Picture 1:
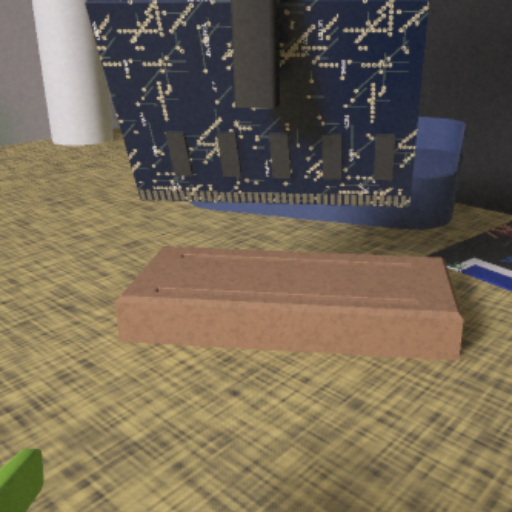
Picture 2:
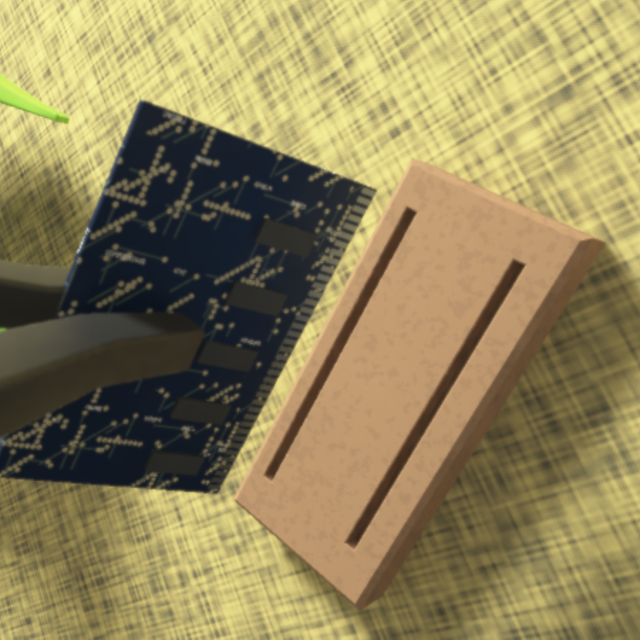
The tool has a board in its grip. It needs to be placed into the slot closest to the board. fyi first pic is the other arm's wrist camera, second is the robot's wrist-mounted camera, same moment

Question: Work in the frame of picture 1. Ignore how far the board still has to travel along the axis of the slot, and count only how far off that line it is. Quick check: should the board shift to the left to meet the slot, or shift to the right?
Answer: It should shift to the right.

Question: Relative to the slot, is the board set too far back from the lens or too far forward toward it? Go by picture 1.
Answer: Too far back from the lens, 3 mm.

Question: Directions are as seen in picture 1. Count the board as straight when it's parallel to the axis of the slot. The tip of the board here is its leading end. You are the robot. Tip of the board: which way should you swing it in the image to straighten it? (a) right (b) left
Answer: b

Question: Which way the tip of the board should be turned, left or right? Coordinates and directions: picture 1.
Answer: It should be turned to the left.

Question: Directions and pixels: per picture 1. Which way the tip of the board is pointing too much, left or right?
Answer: It points too much to the right.

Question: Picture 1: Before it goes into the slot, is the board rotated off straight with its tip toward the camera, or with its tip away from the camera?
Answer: It's rotated with its tip away from the camera.

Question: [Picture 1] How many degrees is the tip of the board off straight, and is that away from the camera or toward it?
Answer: 20°, away from the camera
